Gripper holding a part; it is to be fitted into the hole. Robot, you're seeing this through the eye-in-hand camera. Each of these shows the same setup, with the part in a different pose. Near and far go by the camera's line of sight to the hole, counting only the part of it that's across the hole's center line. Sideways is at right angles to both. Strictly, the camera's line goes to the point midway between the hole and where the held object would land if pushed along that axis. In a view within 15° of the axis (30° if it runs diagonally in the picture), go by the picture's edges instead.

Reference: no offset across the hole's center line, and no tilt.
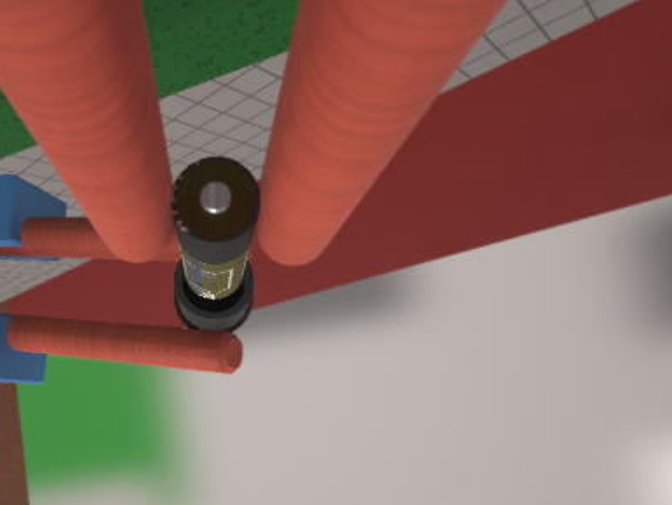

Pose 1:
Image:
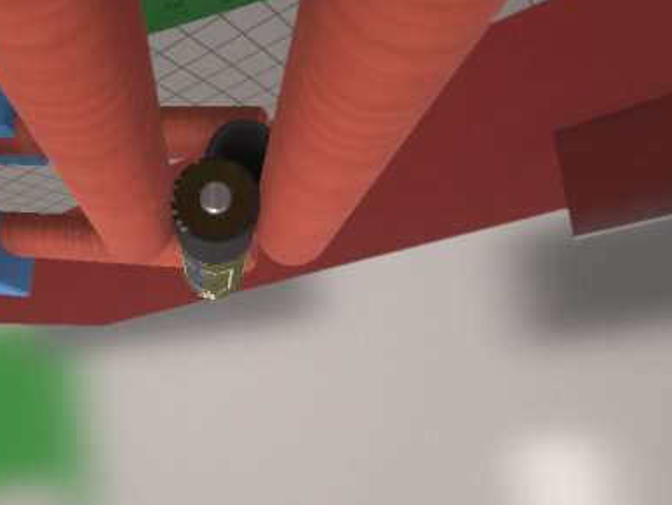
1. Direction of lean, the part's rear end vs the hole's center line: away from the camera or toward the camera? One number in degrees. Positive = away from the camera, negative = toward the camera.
-5

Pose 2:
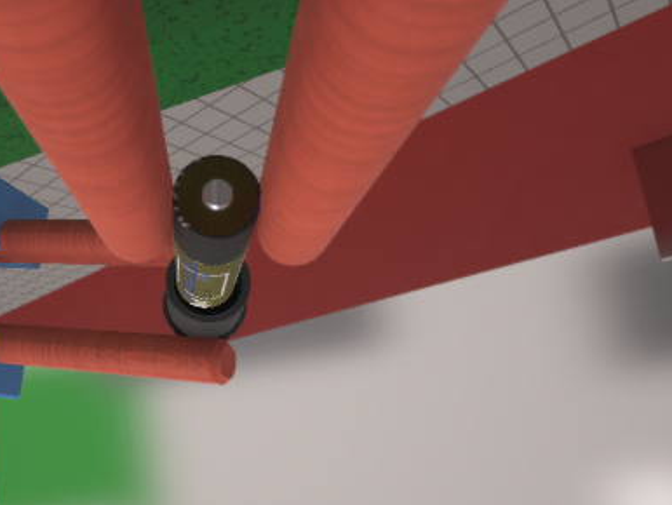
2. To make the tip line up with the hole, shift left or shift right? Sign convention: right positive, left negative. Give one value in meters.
0.001
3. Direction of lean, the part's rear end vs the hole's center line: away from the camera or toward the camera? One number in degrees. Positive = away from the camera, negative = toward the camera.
0

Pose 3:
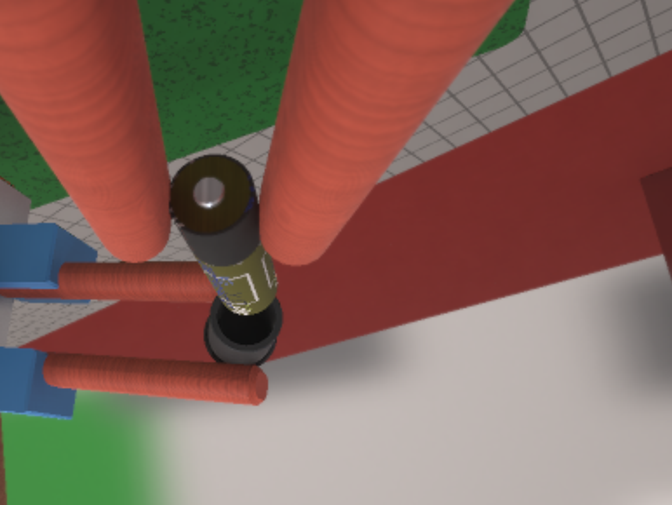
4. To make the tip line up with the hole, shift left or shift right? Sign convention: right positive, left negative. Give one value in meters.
0.002
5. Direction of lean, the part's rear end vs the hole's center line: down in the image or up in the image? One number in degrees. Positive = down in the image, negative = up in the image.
0

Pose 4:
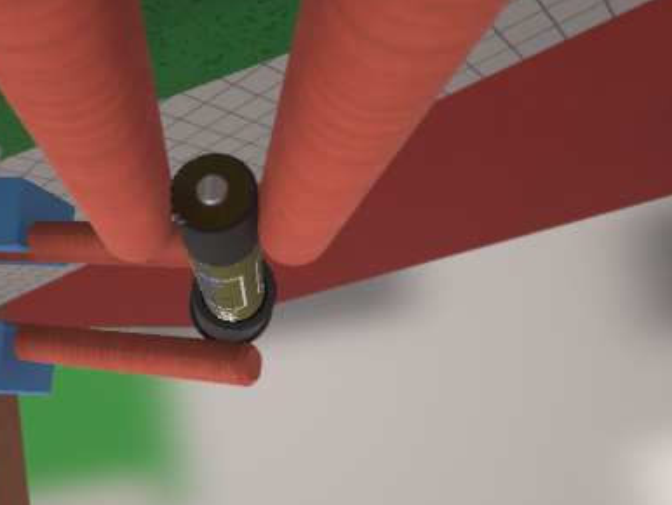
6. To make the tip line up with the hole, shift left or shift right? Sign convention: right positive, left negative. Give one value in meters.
0.000
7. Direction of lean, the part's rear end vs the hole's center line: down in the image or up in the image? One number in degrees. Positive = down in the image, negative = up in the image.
-8

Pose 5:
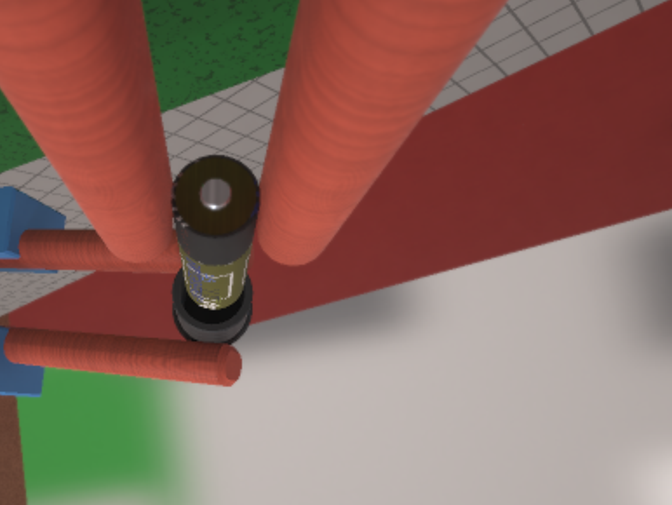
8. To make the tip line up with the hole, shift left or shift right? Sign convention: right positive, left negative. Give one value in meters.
-0.001
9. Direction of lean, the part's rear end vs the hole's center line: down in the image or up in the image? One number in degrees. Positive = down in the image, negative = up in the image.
-2

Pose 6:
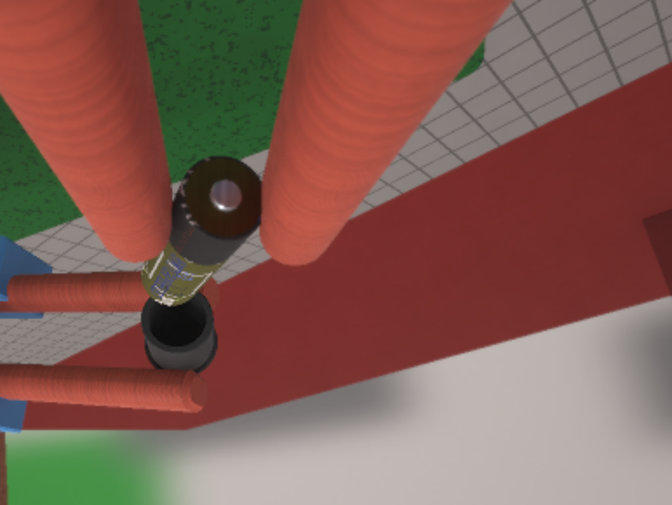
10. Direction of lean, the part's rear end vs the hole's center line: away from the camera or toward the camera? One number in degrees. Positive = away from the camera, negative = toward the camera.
-10
